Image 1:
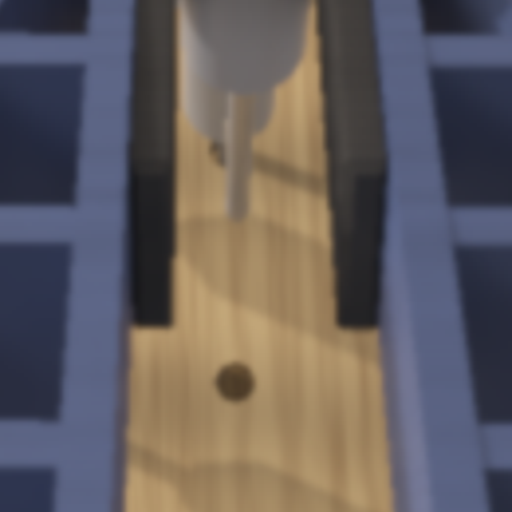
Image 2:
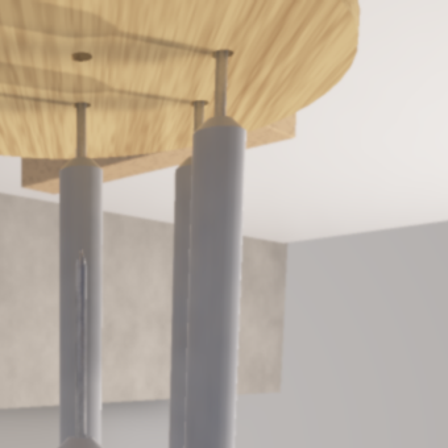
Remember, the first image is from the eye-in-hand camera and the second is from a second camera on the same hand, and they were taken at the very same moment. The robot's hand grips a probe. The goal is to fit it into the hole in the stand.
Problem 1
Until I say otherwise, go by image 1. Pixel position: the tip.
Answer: [236, 222]
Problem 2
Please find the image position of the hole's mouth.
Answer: [235, 382]
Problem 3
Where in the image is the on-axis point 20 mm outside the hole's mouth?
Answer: [238, 308]
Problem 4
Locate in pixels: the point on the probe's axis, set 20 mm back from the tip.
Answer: [240, 119]
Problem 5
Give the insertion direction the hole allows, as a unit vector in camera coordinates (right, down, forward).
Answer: [0.01, 0.53, 0.85]
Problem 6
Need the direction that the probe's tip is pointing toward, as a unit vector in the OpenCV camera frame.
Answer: [0.01, 0.53, 0.85]
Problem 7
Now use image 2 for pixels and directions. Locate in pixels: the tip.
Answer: [81, 248]
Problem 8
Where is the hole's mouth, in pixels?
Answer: [81, 56]
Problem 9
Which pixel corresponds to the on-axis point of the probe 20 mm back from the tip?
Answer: [80, 370]
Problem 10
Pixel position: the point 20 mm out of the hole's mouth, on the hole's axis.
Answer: [80, 193]
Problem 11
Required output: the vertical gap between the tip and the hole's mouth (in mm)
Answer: 28
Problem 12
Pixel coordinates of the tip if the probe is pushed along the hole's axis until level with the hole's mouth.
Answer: [81, 67]
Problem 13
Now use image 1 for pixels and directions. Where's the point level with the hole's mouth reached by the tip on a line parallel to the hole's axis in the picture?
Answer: [232, 335]
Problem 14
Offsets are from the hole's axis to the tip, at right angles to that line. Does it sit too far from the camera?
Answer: Yes.
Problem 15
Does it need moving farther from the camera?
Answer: No.
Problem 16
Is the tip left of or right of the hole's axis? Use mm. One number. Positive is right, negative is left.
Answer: 0
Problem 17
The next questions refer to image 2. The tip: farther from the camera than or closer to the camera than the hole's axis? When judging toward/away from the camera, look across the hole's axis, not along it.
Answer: farther
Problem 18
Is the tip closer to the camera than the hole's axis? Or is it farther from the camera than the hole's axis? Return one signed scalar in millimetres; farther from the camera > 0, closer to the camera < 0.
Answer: 4
